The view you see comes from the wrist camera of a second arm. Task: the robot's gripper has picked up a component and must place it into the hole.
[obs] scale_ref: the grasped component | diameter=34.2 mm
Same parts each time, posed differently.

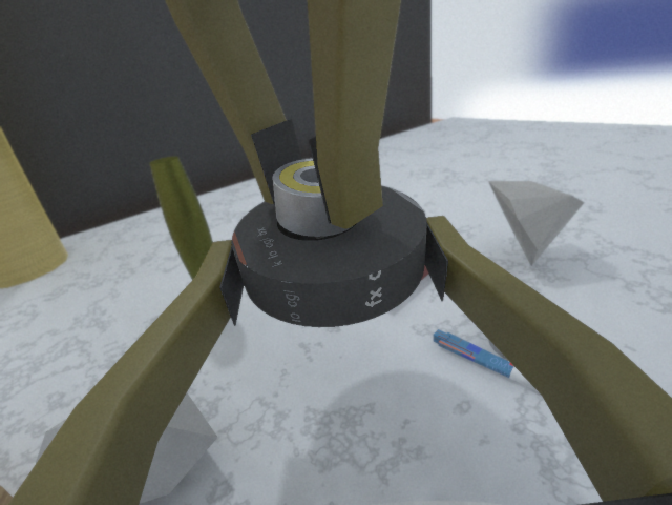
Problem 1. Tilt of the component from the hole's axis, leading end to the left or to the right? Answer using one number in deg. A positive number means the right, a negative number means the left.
-6
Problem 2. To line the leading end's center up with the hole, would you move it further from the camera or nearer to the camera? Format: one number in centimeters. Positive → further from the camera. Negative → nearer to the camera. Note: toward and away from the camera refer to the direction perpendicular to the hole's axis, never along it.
0.01
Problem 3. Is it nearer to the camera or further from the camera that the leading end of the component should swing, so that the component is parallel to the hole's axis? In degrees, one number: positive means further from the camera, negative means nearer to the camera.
-3
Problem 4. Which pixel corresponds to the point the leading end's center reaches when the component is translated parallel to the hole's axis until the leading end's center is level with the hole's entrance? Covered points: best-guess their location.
(318, 217)

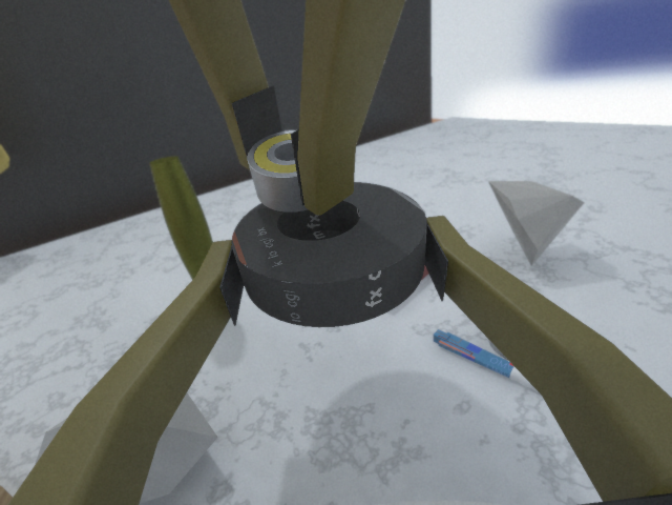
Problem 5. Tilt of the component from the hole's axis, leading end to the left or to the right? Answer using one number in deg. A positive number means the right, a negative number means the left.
0
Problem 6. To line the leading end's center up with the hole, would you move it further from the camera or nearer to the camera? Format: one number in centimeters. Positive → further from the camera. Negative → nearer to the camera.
-1.36
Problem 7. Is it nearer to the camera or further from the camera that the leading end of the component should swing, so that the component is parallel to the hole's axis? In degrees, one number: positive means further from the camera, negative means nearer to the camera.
-13
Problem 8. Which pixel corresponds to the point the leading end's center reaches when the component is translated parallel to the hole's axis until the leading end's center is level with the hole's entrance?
(299, 205)

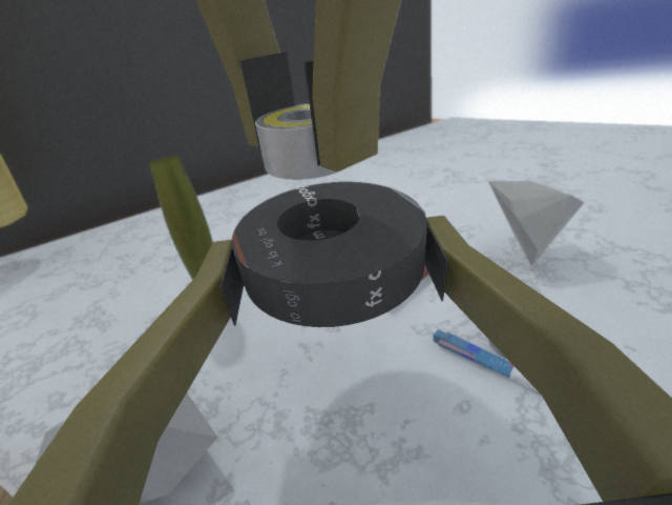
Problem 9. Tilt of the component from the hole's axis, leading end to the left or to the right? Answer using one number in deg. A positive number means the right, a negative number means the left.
0
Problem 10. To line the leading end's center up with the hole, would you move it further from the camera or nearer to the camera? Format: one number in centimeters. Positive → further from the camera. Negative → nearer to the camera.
0.00
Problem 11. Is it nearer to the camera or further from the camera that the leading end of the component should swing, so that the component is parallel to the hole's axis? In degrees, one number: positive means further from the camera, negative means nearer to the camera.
0
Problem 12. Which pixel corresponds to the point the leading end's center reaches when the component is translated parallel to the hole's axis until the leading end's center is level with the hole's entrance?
(318, 217)
